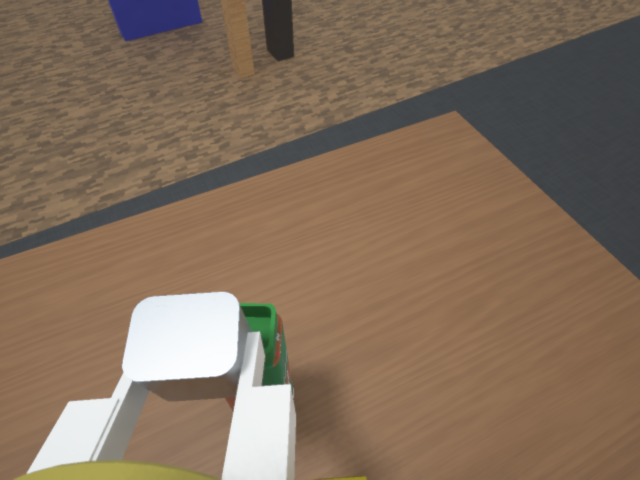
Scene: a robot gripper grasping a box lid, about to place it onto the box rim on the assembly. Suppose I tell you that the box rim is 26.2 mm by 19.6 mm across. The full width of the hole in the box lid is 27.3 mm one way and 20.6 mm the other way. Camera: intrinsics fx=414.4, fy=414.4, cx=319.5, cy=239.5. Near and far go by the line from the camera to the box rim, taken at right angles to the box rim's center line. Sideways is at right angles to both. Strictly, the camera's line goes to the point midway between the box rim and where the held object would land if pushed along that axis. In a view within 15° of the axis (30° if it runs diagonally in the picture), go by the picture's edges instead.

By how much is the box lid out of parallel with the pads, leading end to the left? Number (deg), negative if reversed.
2

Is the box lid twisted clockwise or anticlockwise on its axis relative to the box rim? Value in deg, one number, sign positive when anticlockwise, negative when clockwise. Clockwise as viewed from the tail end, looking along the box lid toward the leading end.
4

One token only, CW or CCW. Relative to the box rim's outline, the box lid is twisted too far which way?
CCW

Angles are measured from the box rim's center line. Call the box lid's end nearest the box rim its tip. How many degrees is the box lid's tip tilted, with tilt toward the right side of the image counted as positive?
4°

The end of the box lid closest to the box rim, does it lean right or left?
It leans right.

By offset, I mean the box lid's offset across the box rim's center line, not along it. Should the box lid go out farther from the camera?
Yes

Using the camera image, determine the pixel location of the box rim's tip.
(238, 327)

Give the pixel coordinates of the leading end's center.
(207, 361)

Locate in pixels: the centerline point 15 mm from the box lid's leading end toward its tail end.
(194, 347)

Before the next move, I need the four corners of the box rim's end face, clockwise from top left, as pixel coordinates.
(207, 302), (276, 303), (272, 353), (197, 352)

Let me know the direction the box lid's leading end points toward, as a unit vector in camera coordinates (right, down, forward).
[0.03, 0.54, 0.84]

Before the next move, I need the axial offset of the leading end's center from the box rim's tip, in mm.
1

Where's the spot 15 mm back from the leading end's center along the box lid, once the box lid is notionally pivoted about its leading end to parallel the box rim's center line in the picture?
(197, 344)

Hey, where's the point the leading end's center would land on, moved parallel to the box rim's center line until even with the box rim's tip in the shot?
(208, 362)

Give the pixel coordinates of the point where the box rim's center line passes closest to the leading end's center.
(237, 325)
